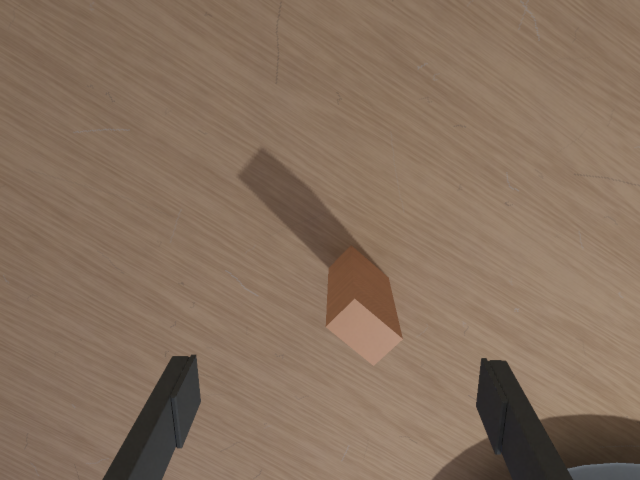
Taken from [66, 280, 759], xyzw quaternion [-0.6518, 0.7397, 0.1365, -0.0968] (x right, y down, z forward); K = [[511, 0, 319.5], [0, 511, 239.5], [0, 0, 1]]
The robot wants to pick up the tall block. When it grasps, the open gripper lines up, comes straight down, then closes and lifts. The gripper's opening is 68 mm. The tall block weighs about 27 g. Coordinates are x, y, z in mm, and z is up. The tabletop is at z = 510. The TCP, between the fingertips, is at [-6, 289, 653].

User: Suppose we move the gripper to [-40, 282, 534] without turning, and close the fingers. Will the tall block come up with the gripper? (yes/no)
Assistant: yes

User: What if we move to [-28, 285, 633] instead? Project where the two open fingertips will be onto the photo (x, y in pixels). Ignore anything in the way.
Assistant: [244, 400] and [476, 404]

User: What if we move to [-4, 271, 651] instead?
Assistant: [270, 360] and [552, 363]
